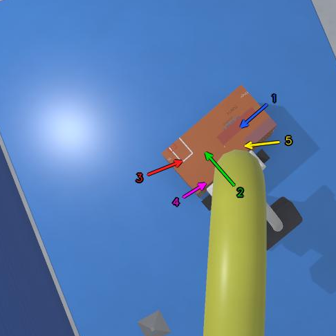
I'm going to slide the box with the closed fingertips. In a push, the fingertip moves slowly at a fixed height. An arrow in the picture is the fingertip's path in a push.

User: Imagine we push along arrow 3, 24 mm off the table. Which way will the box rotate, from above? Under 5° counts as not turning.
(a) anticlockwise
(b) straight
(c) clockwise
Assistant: b
